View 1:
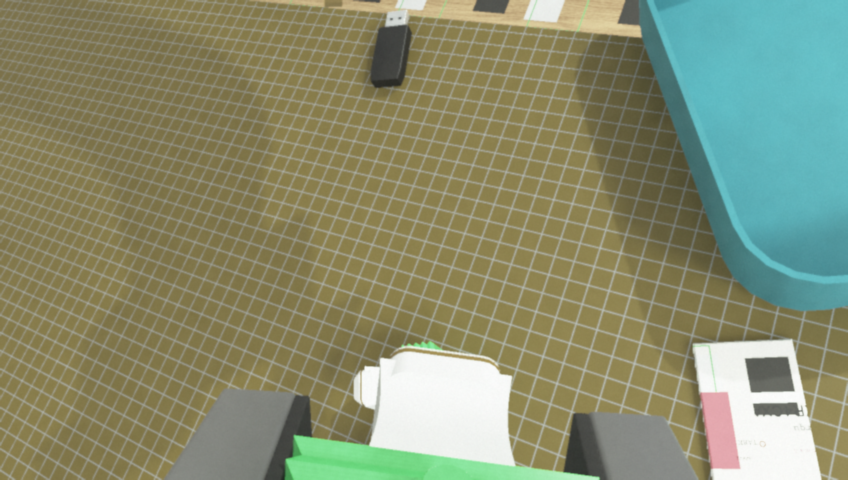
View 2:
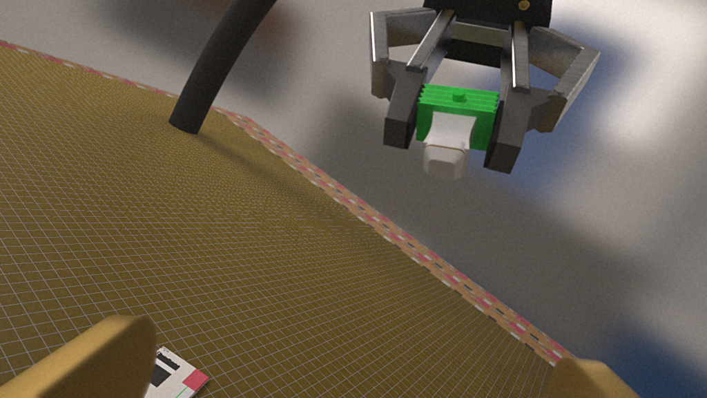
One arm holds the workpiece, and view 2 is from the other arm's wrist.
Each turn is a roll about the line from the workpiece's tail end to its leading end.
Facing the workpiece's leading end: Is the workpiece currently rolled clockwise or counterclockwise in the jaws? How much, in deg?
5.4° counterclockwise
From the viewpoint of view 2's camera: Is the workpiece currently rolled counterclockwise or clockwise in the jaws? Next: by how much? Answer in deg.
5.4° counterclockwise
